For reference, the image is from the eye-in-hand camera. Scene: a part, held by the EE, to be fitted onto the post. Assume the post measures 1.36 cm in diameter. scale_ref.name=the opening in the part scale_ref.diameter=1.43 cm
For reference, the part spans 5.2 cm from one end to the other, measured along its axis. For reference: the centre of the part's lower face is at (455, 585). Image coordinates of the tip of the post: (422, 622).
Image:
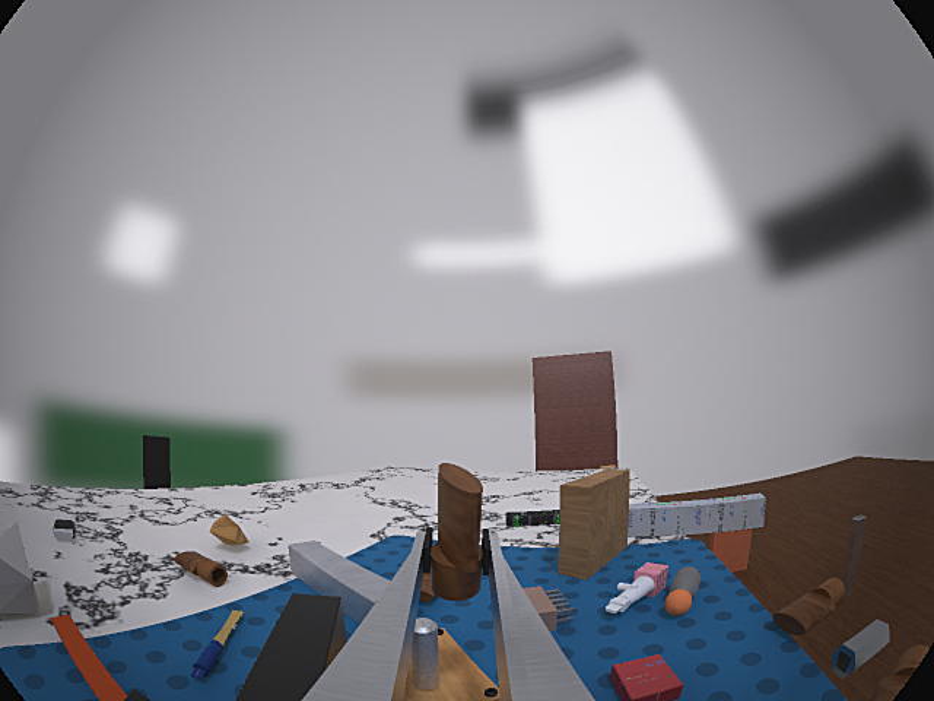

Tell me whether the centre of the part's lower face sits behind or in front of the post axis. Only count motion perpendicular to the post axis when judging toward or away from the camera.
in front

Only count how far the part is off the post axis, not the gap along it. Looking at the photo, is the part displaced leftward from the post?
No

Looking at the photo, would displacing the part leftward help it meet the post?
Yes

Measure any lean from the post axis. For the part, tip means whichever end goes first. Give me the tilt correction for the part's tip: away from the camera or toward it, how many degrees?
Toward the camera, 14.9°

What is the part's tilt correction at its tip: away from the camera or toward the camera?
The tip needs 14.9° toward the camera.

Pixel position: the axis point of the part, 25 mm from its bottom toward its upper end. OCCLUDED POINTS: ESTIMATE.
(457, 539)

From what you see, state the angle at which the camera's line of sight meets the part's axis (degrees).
48.9

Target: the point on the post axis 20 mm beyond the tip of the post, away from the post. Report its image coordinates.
(421, 588)

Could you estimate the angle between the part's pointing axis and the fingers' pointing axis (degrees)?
90.0

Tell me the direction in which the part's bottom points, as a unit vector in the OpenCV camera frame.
[-0.03, 1.00, 0.04]

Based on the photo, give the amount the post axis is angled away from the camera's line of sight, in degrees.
57.7

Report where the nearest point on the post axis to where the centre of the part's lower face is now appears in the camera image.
(420, 573)

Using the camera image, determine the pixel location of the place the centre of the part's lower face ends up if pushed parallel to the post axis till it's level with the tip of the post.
(456, 636)
